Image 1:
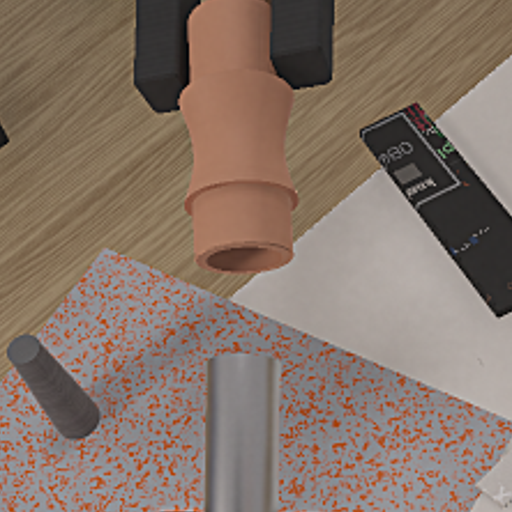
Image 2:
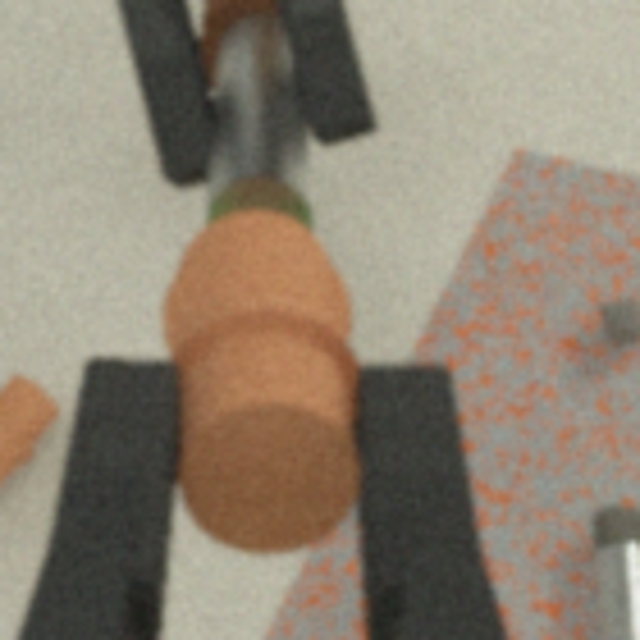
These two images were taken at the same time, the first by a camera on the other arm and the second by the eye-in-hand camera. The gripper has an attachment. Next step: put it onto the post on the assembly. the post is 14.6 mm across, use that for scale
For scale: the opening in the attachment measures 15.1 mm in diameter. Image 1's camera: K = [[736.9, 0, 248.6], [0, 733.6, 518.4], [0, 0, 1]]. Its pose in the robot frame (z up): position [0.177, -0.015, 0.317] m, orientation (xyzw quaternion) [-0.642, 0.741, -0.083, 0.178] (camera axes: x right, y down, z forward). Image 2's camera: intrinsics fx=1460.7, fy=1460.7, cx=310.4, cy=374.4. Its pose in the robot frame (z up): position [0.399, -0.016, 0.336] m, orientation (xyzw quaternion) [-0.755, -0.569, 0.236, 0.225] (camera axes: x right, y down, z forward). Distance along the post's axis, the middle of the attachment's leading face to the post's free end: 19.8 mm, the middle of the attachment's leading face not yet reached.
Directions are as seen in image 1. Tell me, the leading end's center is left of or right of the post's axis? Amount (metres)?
0.000 m
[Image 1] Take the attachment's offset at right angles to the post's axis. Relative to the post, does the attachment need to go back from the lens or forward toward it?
Back from the lens, 2 mm.
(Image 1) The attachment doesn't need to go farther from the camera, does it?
Yes, it does.
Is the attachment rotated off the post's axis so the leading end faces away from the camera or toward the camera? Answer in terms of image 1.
Away
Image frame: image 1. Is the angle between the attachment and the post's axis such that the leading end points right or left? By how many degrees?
Right, 4°
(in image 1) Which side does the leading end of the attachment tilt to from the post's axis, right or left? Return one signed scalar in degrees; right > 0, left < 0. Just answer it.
4
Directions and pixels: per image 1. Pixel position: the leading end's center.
(244, 260)
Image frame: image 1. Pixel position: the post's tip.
(243, 363)
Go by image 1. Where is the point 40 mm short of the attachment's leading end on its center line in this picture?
(234, 52)
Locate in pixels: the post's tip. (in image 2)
(260, 225)
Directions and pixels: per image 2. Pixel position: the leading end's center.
(254, 282)
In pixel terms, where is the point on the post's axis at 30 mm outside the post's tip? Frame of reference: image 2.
(259, 342)
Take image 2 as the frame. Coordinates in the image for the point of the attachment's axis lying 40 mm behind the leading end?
(267, 452)
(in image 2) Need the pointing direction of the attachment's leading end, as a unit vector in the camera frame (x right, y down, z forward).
[-0.07, -0.48, 0.88]
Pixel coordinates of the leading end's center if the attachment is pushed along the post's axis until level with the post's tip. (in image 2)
(255, 210)
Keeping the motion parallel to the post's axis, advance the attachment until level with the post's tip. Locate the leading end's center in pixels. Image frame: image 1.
(242, 360)
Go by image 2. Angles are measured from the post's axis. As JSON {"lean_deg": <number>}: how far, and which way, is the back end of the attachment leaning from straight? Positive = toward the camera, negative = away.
{"lean_deg": 5}
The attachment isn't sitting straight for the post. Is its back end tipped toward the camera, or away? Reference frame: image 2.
Toward
